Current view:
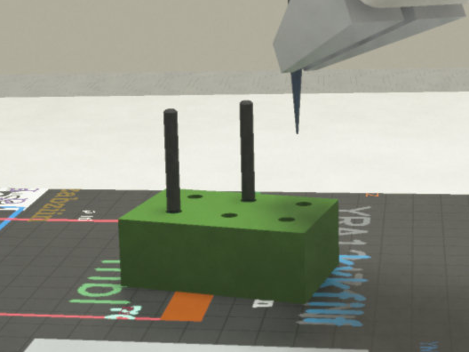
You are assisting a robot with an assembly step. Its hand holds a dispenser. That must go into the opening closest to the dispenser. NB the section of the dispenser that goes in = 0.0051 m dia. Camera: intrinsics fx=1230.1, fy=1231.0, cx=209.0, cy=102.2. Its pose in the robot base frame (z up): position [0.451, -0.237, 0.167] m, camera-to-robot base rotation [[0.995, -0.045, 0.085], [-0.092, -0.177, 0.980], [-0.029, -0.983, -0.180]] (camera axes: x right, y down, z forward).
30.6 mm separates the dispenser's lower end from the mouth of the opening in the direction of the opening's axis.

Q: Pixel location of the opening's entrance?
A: [303, 204]
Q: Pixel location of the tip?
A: [297, 134]
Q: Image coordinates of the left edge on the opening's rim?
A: [295, 204]
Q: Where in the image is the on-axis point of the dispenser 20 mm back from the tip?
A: [296, 86]
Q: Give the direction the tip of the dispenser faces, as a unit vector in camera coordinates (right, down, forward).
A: [0.03, 0.99, 0.12]
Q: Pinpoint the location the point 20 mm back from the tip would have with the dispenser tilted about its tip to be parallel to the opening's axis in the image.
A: [296, 87]
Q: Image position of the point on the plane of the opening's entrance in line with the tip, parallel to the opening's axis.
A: [298, 204]
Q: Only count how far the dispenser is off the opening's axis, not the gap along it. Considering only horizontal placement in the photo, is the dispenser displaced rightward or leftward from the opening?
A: It's displaced leftward.
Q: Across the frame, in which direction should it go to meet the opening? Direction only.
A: right
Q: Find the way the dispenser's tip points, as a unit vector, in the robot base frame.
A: [-0.01, -0.06, -1.00]
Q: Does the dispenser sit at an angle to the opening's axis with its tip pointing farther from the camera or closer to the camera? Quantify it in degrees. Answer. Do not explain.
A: Closer, 4°
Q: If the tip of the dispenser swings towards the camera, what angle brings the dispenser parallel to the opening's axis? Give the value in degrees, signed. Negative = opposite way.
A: -4
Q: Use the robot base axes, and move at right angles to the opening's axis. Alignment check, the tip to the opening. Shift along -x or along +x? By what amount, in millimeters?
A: +x, 2 mm
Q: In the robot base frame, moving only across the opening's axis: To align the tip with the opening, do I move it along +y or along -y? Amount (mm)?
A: +y, 1 mm
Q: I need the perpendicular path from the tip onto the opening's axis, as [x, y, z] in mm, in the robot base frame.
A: [2.4, 1.1, 0.0]
